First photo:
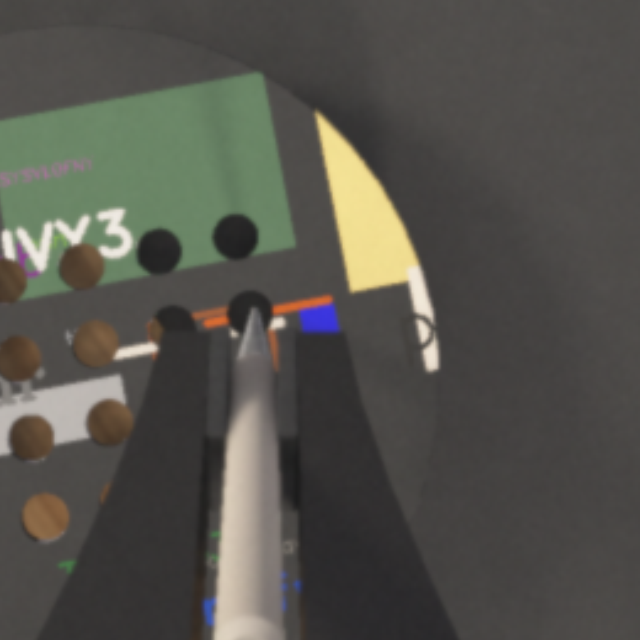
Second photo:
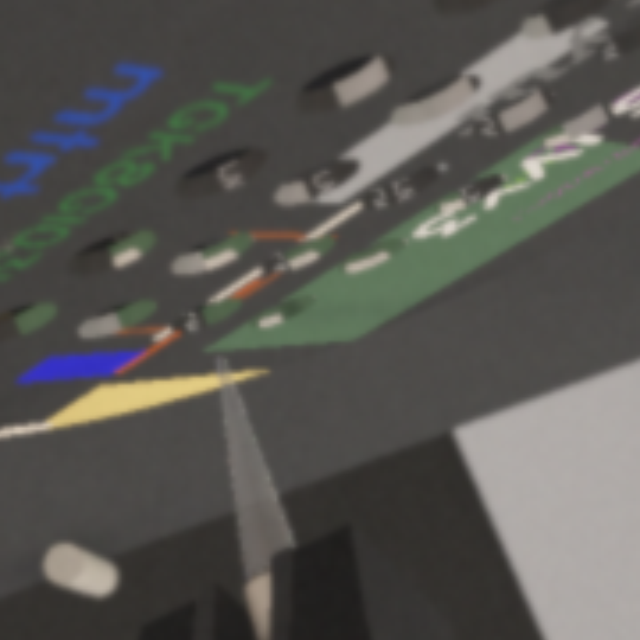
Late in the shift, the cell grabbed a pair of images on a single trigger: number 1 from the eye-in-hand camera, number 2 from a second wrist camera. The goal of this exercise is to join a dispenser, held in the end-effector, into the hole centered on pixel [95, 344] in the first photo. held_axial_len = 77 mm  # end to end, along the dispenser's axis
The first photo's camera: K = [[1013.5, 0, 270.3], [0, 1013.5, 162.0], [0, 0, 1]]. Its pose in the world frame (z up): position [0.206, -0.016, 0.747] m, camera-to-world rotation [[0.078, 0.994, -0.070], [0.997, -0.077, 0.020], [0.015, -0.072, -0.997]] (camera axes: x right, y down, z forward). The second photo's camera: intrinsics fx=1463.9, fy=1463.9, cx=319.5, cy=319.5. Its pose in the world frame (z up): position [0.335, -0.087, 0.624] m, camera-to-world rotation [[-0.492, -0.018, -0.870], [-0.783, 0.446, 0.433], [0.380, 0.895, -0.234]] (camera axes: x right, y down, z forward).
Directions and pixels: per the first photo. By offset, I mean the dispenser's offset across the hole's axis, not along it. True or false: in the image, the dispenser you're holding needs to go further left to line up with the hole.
True
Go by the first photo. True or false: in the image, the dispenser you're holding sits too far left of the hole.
False
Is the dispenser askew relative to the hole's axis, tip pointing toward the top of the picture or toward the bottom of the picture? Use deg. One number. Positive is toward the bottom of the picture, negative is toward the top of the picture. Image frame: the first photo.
-16
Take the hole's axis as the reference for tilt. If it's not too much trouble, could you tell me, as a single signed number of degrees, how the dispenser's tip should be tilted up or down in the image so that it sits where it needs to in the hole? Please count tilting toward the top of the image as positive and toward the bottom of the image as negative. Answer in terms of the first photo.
-16°
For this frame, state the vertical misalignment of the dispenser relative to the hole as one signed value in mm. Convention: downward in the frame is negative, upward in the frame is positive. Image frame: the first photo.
+5.6 mm
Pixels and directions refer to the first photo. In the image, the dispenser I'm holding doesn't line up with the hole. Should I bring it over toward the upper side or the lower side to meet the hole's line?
lower
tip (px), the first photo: [255, 310]
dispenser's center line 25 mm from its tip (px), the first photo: [253, 379]
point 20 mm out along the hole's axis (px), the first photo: [72, 359]
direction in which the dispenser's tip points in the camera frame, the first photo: [-0.01, -0.21, 0.98]
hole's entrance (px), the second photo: [400, 188]
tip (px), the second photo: [220, 359]
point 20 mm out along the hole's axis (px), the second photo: [494, 396]
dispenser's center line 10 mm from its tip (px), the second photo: [243, 451]
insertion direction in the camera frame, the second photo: [-0.38, -0.89, 0.23]
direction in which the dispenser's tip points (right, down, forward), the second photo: [-0.25, -0.84, 0.48]
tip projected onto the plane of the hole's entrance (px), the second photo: [204, 319]
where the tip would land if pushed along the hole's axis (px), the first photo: [255, 308]
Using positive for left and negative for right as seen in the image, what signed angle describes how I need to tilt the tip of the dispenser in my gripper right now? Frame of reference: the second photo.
6°
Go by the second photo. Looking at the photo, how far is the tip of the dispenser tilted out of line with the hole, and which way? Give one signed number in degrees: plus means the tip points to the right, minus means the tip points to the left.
6°
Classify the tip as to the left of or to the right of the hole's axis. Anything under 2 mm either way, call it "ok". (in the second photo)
left
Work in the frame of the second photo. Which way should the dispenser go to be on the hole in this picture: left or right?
right
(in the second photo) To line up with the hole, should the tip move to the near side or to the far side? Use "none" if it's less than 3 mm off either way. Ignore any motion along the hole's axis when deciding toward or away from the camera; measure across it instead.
near side
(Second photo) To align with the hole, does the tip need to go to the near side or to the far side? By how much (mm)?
near side, 14.5 mm
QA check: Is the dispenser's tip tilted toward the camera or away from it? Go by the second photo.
The tip is tilted 15° away from the camera.
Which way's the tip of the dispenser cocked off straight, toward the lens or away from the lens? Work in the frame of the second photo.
Away
